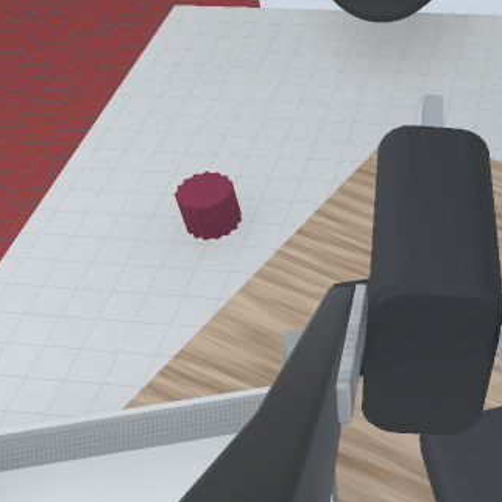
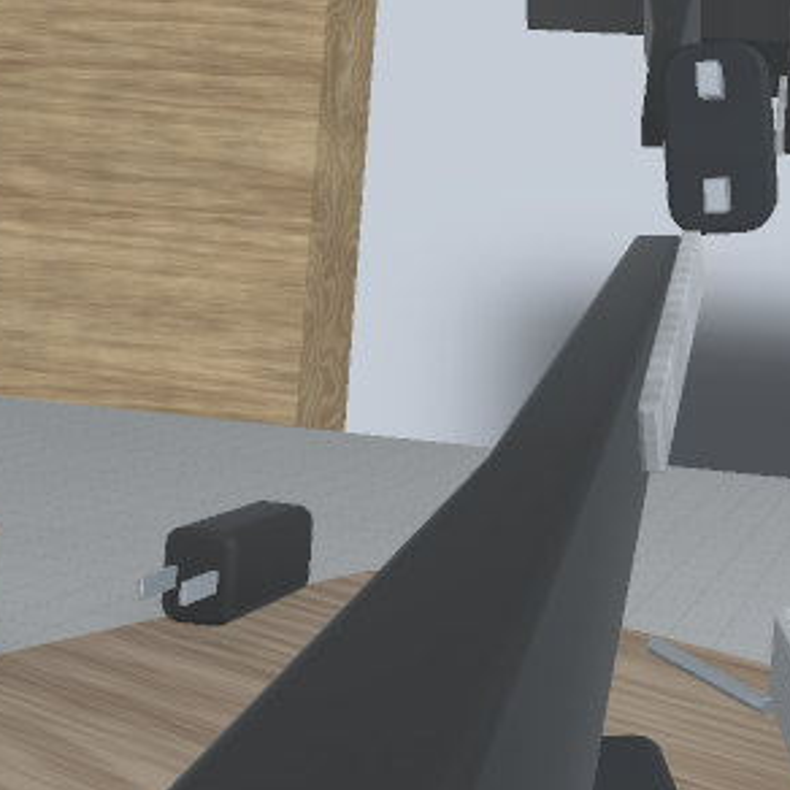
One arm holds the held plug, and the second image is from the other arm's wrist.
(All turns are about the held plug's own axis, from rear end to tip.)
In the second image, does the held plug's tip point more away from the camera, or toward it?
Toward
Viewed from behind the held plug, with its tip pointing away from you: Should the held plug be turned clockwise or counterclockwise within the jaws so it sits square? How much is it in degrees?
Counterclockwise, 6°
